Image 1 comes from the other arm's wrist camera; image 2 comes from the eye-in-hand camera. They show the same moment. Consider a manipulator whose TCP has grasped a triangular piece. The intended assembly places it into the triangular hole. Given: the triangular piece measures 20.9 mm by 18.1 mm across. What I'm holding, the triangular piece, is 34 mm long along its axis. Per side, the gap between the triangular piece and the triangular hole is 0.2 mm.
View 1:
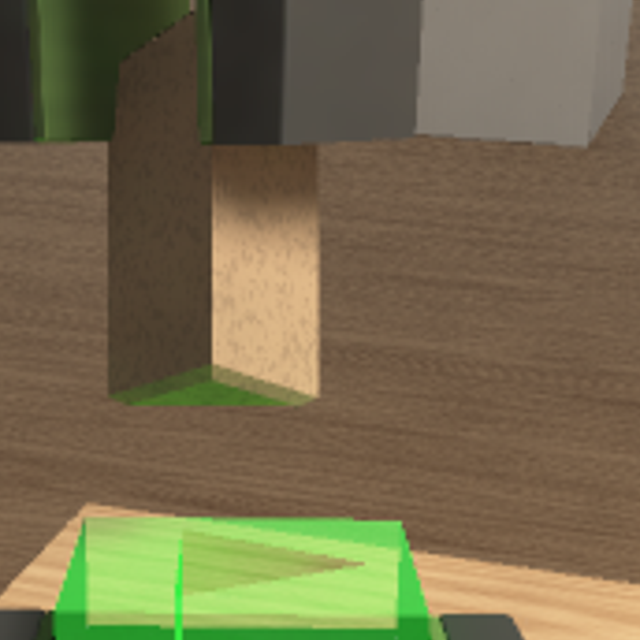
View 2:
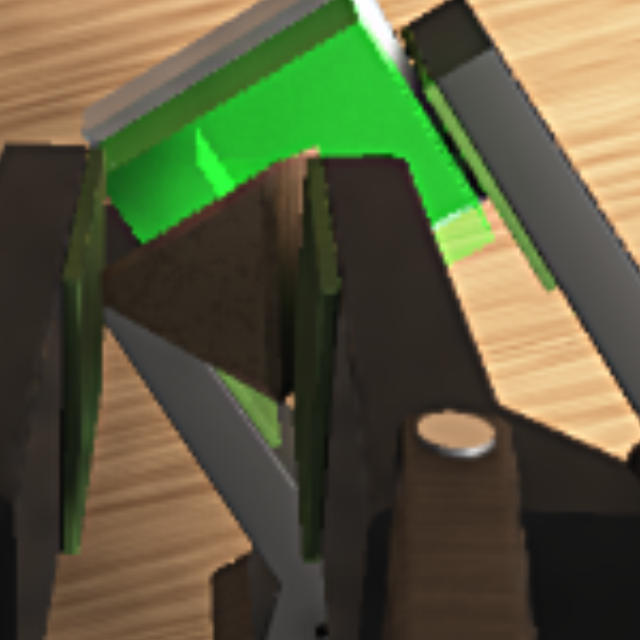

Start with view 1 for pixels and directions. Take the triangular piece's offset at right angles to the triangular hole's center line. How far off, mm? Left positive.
3.0 mm
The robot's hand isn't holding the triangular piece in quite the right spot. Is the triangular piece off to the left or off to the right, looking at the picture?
It's off to the left.
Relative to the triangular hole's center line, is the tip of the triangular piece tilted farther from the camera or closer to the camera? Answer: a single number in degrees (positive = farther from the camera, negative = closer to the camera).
-21.2
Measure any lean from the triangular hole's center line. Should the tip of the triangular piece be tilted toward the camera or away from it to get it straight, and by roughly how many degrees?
Away from the camera, 21.2°
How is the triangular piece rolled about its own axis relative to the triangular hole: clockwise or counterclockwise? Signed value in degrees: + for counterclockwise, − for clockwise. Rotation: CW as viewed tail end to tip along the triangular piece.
+31.0
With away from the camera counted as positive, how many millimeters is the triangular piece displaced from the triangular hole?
4.2 mm
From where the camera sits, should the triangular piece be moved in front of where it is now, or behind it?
in front
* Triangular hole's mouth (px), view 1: (242, 562)
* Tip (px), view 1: (212, 397)
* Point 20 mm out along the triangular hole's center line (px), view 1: (245, 355)
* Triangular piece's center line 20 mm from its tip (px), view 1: (212, 187)
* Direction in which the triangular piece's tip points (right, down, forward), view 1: [0.00, 1.00, 0.05]
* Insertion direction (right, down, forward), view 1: [-0.02, 0.91, 0.41]
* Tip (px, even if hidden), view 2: (263, 249)
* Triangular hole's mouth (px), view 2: (298, 210)
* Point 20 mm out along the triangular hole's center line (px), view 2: (313, 285)
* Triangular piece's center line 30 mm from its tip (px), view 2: (214, 282)
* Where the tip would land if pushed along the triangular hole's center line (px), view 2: (255, 194)
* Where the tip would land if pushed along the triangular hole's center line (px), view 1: (212, 548)
